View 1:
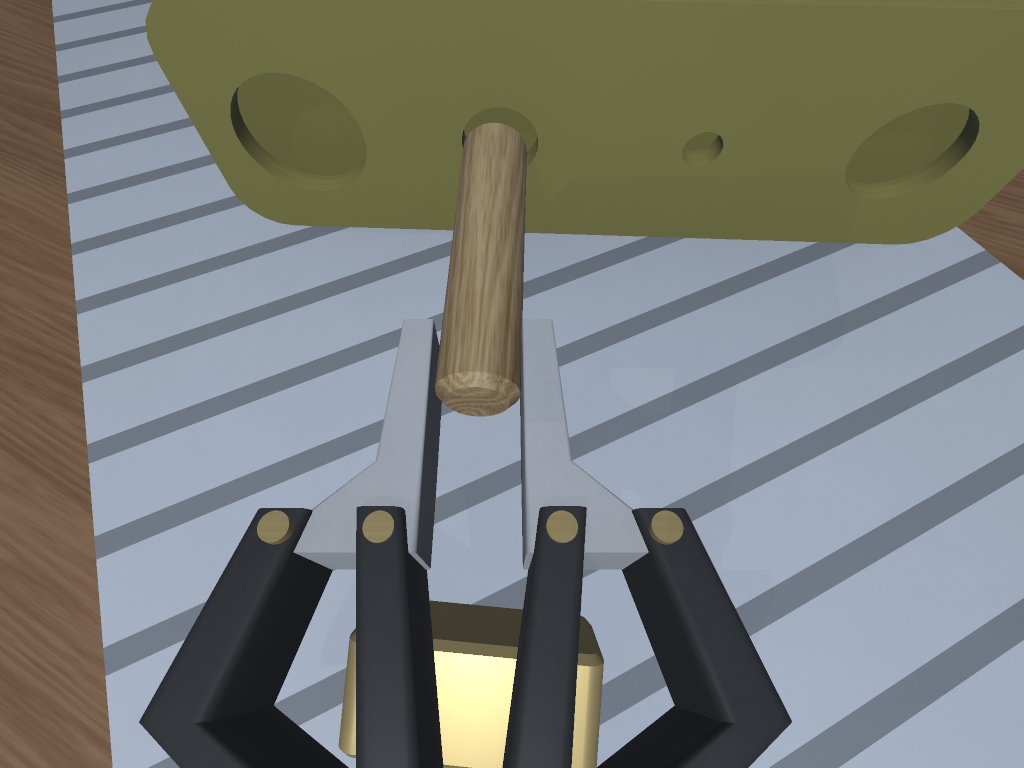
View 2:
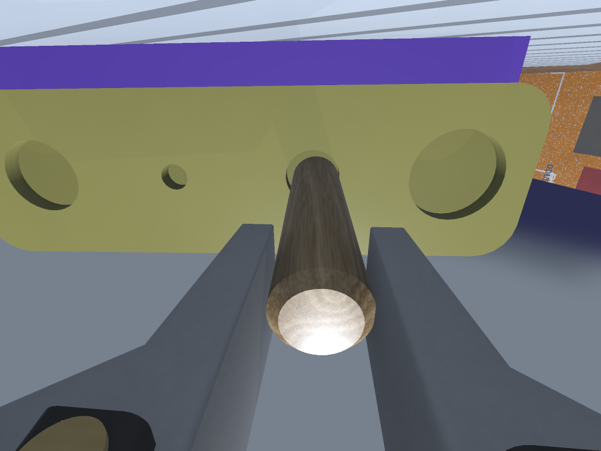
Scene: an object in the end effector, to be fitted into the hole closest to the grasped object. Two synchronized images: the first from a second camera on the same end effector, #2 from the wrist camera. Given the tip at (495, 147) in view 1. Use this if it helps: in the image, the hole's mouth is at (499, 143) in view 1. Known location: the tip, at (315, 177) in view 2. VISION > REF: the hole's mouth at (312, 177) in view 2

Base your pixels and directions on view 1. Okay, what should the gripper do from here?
It's lined up and straight, so slide it straight in.
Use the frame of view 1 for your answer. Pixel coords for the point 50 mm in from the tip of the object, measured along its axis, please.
(484, 301)
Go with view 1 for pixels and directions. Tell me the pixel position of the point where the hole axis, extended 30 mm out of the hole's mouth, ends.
(493, 228)
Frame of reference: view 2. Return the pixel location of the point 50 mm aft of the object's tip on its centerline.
(317, 243)
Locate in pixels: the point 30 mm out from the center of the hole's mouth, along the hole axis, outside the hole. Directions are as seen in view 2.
(313, 207)
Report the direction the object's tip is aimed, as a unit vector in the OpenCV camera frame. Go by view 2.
[0.05, -0.42, 0.90]
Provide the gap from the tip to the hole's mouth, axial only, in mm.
1.1 mm
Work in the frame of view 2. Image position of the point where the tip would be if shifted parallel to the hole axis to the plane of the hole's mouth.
(315, 176)
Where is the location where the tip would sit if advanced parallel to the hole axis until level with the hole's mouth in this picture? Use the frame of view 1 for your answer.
(495, 144)
